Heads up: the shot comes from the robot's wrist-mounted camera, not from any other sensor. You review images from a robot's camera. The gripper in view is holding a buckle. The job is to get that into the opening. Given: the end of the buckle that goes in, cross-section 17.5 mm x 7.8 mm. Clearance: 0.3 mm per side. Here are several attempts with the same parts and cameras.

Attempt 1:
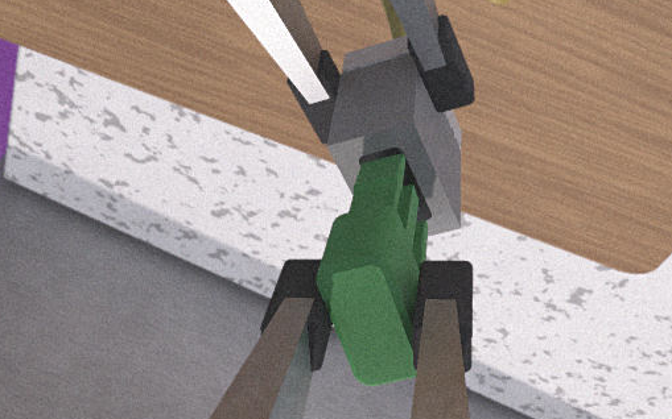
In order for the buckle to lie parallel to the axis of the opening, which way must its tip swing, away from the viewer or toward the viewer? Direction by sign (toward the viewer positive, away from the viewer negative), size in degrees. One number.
12
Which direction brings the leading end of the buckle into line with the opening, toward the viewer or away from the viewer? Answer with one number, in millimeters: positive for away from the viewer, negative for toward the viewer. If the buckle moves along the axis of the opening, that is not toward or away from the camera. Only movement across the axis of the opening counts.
-0.1
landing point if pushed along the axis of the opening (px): [396, 189]

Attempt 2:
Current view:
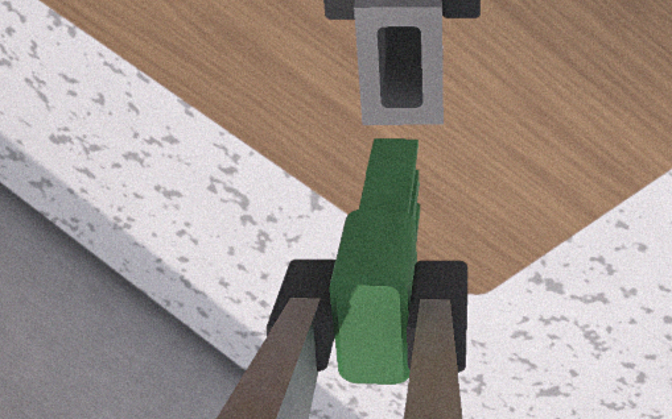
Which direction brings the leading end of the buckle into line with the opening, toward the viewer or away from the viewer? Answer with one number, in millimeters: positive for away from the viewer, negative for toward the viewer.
-9.5
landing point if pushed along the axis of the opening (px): [401, 110]

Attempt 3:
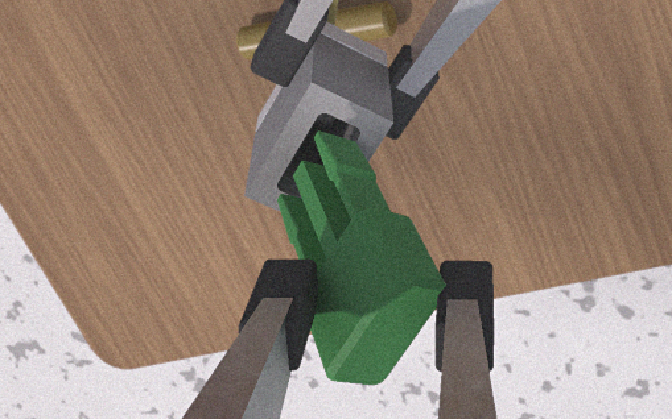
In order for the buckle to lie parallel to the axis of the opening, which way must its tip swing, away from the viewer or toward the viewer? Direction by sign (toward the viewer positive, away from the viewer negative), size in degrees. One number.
-7
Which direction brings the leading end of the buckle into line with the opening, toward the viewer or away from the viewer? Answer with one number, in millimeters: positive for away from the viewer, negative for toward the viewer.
0.0
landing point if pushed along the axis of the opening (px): [317, 159]

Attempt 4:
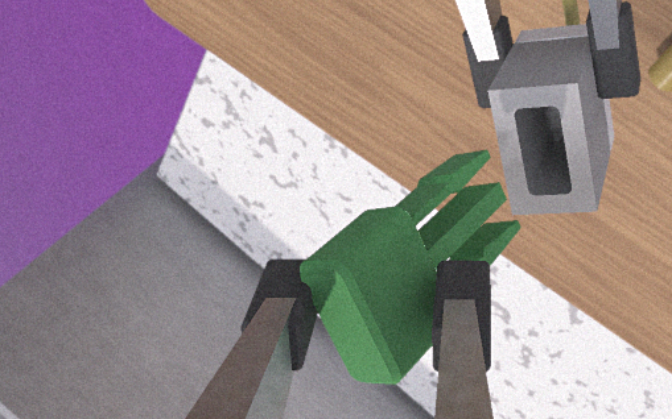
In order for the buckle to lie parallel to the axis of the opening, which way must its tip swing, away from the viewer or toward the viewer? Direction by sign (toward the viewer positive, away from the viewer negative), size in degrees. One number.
-10
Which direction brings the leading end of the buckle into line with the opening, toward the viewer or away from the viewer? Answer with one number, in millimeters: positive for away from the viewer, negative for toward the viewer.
-5.4
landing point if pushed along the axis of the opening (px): [500, 162]

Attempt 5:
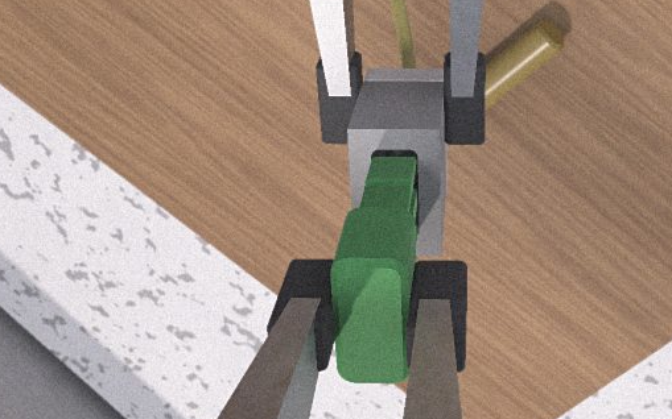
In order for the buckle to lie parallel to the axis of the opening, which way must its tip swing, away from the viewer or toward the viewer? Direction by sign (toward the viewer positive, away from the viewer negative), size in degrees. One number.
0
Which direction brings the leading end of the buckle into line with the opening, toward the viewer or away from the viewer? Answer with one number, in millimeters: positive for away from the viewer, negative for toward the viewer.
0.0
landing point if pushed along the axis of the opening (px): [395, 194]

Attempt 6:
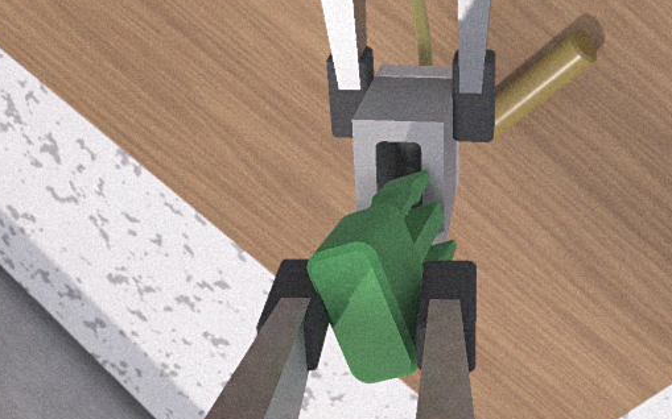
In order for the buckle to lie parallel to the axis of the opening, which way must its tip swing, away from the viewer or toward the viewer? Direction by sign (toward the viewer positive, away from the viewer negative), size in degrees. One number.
4
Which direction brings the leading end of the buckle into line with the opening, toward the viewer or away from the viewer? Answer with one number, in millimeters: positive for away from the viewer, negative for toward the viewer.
-3.1
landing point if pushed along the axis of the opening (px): [424, 209]

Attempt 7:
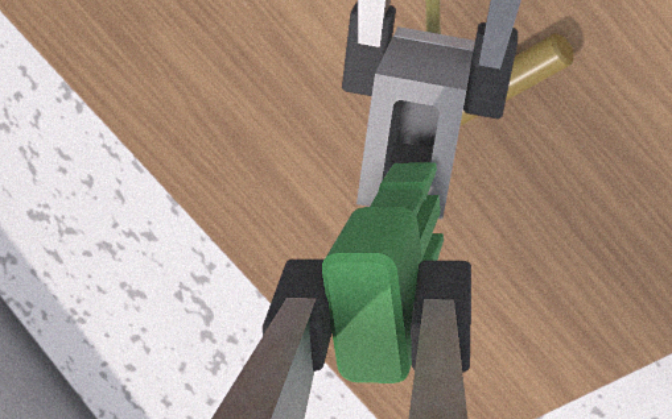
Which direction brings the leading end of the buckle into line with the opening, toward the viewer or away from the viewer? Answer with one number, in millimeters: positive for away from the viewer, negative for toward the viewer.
-8.5
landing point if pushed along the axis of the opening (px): [420, 195]

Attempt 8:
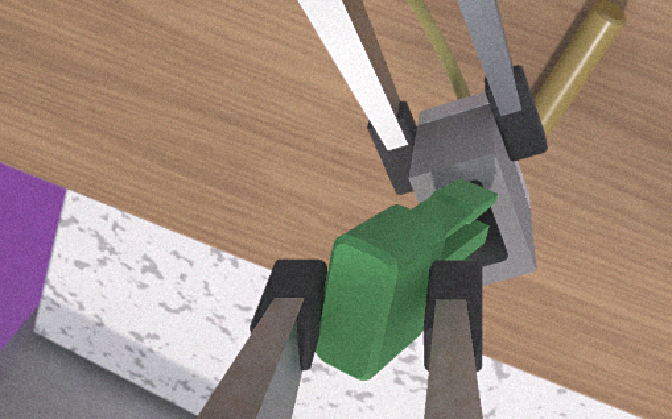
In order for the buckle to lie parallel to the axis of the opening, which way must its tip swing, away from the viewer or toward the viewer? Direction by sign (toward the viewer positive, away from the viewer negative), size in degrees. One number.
9
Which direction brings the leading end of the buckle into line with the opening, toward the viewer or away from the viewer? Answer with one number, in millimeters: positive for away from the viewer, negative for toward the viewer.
2.4
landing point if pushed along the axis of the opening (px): [469, 214]
